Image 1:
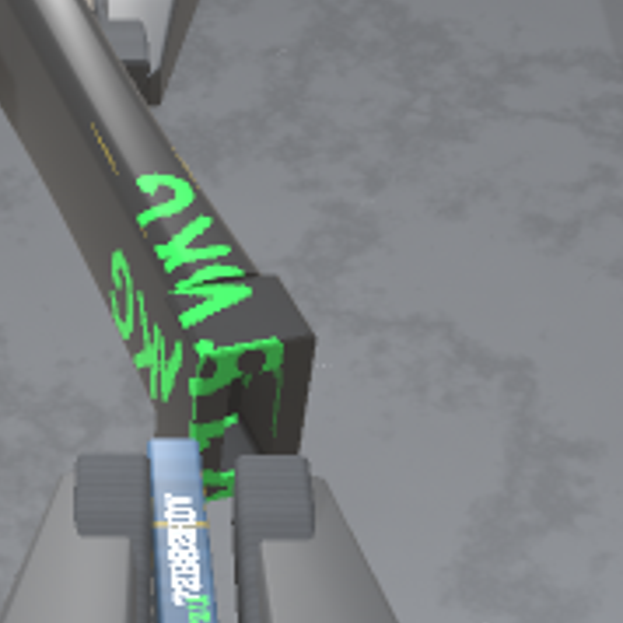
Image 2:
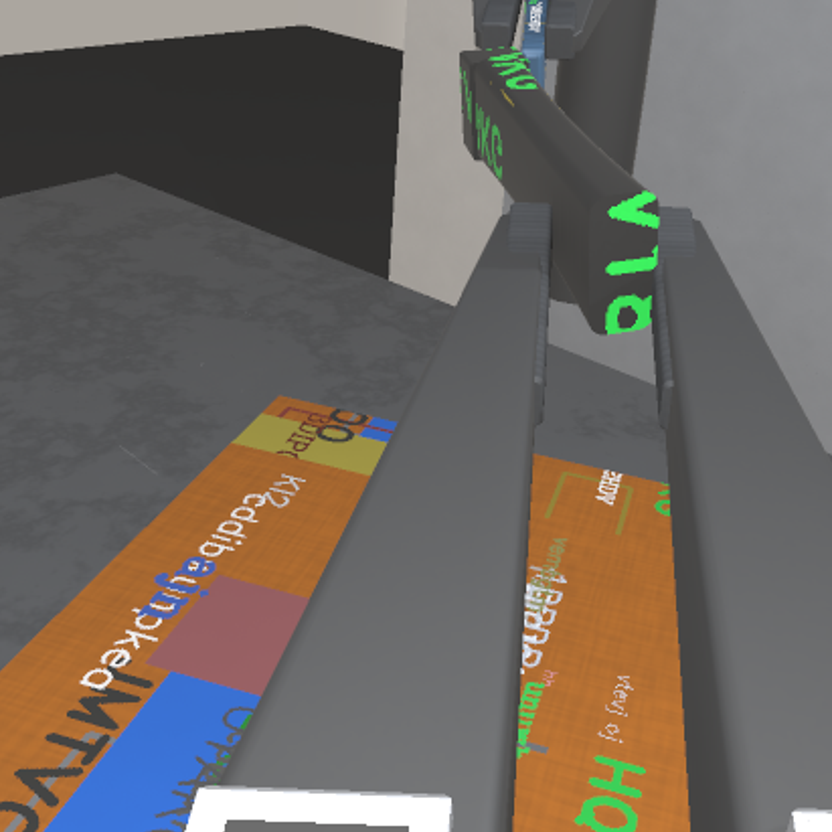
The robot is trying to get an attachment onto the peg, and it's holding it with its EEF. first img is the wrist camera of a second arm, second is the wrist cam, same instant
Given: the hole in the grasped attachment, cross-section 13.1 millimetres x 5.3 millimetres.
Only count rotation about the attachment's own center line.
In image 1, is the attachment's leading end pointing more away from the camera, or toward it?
toward

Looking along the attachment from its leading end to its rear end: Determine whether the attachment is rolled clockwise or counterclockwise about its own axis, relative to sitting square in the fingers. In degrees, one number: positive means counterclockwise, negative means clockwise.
-1.8
